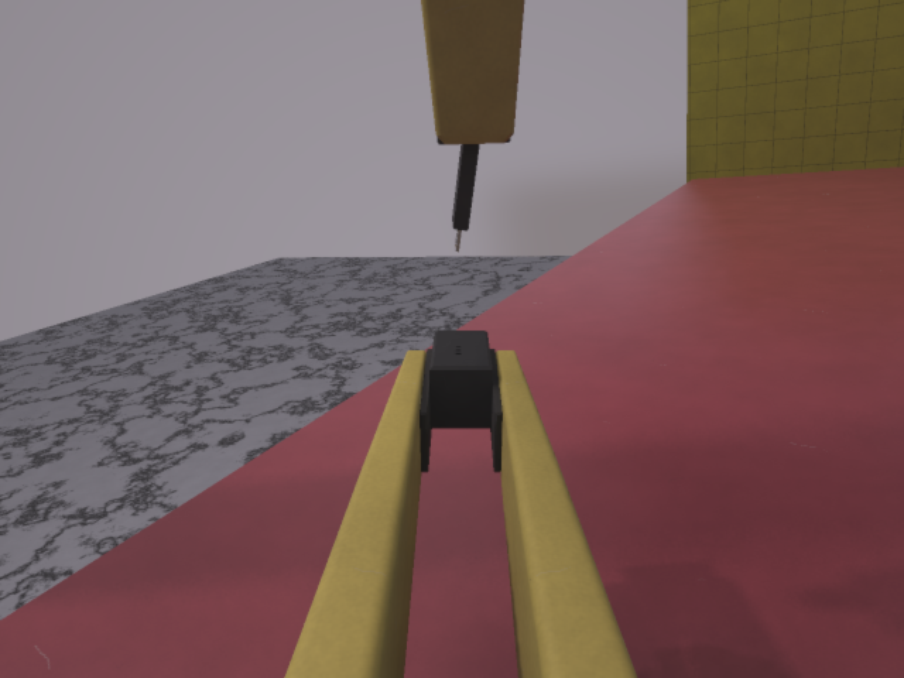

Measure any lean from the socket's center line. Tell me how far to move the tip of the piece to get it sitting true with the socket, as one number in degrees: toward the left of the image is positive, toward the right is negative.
-7.1°
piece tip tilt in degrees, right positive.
-7.1
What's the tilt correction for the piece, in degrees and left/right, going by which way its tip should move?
7.1° right
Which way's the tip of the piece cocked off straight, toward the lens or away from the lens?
Away
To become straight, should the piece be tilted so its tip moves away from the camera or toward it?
It should be tilted so its tip moves toward the camera.
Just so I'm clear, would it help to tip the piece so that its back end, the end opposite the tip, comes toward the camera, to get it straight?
No
